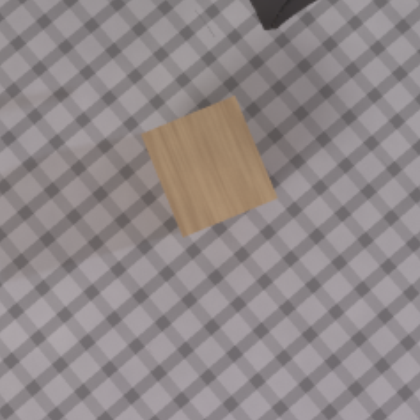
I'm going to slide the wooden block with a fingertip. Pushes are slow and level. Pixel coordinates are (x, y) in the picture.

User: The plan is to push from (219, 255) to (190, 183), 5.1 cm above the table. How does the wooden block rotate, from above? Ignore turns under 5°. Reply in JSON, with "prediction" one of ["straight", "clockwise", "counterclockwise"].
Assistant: {"prediction": "clockwise"}

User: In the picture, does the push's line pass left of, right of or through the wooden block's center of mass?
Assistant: Left of it

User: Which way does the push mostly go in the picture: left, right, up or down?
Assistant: up
